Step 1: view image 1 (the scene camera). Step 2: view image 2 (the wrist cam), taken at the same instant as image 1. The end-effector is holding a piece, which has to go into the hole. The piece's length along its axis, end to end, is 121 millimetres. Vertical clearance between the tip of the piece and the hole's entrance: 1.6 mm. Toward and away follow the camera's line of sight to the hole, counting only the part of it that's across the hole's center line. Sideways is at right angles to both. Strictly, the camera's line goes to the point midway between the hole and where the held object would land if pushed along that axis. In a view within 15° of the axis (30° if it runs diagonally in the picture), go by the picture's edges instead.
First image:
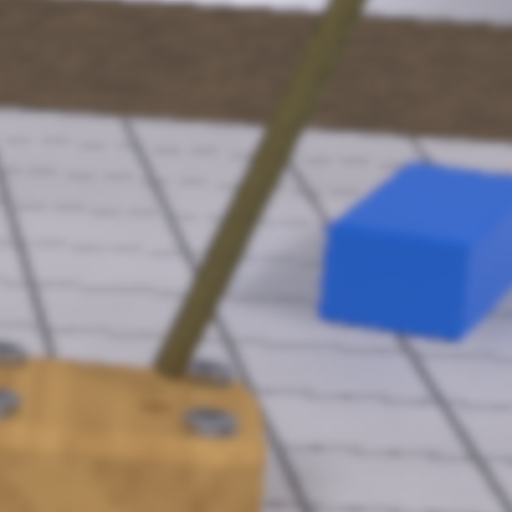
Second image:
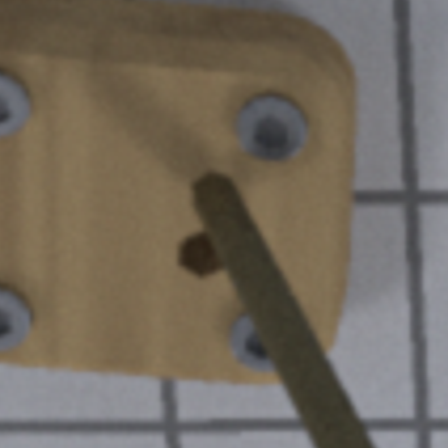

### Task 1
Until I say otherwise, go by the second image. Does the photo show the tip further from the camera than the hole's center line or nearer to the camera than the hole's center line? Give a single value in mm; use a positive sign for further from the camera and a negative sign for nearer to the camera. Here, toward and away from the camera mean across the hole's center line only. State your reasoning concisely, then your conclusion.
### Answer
The second image: tip at (211, 190), hole at (202, 254)
The first image: tip at (165, 374), hole at (155, 407)
Let g be the gap along the axis, d the offset away from the second image's camera, and s the offset to the right in the second image
s ≈ -0.8 mm
In the second image it looks -4.8 mm out along the axis: 0.46 g + 0.89 d = -4.8
In the first image it looks 3.2 mm out along the axis: 0.96 g - 0.26 d - 0.06 s = 3.2
Solving: g = 1.6 mm, d = -6.2 mm
=> -6.2
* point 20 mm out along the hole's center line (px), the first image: (174, 201)
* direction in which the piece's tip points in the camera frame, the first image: [-0.41, 0.90, 0.15]
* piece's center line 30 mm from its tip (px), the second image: (311, 382)
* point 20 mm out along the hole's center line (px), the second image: (160, 379)
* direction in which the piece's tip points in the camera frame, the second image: [-0.38, -0.46, 0.81]
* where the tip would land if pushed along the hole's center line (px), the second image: (214, 181)
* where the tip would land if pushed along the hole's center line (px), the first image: (164, 391)
